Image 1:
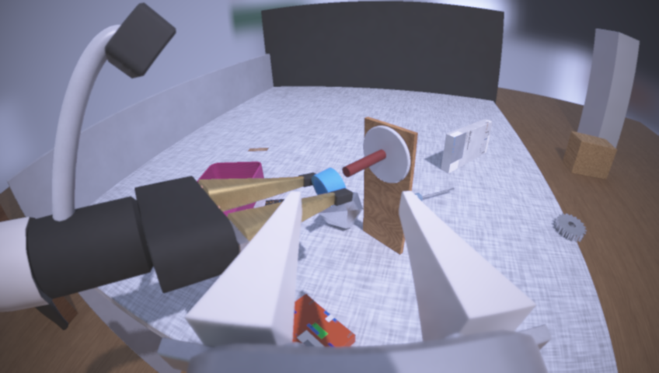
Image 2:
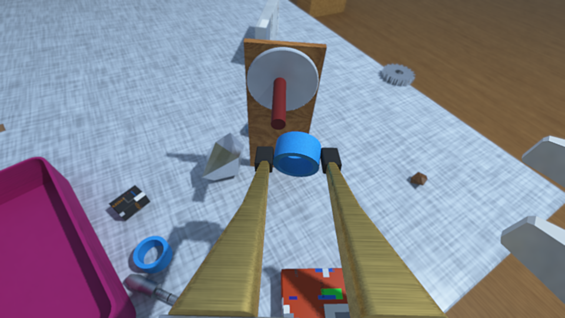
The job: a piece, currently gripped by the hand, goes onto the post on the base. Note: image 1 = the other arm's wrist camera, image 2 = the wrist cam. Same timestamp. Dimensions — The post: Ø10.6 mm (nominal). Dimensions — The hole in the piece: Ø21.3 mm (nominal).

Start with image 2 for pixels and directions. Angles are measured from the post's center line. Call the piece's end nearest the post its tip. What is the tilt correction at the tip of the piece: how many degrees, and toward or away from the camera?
8° away from the camera
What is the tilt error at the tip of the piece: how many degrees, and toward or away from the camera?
8° toward the camera
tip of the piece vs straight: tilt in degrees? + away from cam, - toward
-8°
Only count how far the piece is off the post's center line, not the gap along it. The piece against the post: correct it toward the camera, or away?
away
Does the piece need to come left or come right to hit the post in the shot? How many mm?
Left, 13.7 mm
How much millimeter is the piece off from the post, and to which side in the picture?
13.7 mm to the right
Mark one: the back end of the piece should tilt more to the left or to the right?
right
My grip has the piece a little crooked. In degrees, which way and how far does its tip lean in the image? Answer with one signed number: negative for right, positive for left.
-8°
